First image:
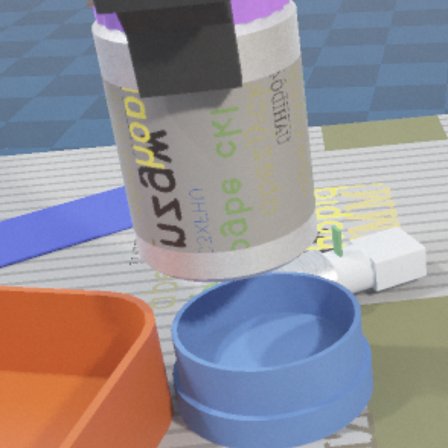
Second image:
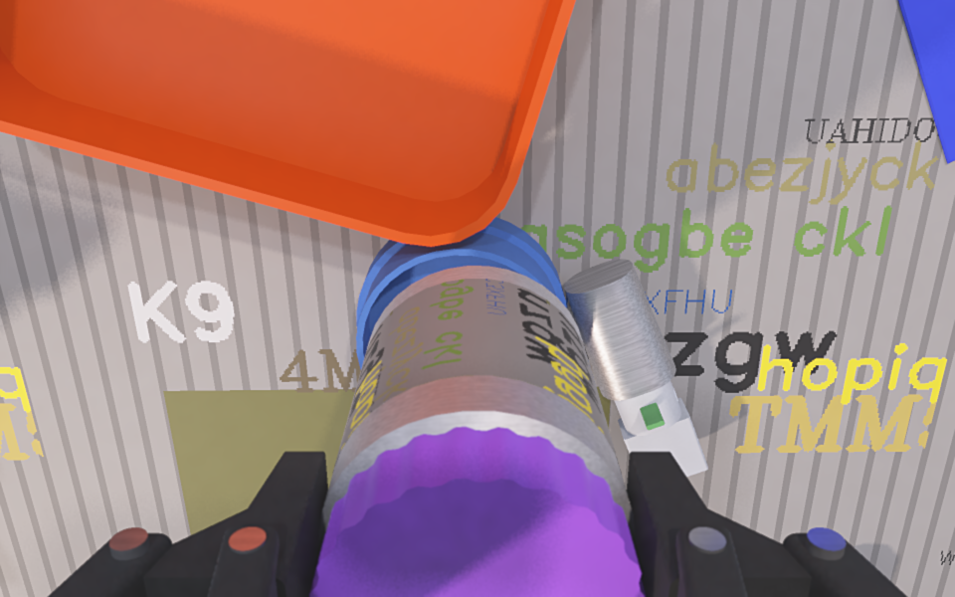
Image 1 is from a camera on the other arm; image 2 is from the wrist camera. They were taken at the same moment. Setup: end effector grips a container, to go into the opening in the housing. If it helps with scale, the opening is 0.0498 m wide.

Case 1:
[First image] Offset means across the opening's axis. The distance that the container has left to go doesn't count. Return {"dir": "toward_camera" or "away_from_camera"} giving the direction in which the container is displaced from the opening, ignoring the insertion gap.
{"dir": "away_from_camera"}
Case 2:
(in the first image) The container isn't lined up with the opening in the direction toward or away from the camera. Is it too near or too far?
Too far
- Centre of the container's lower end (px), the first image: x=229, y=242
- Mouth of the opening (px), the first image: x=266, y=317
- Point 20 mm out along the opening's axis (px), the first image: x=257, y=254
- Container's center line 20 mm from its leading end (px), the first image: x=219, y=173
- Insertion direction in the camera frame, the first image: [0.06, 0.84, 0.54]
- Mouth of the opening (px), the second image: x=461, y=347
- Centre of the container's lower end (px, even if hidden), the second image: x=476, y=363
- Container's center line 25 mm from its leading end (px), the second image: x=476, y=423
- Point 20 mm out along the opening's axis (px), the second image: x=459, y=386
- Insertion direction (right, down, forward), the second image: [0.00, -0.39, 0.92]
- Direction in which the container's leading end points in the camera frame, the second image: [-0.01, -0.39, 0.92]
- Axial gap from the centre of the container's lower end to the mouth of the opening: 22.4 mm
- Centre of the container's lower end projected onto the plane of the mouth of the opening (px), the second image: x=476, y=321
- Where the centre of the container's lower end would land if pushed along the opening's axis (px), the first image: x=240, y=313
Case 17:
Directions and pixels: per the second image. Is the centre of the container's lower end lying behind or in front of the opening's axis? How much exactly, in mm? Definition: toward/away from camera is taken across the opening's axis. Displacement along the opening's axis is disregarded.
7.3 mm in front
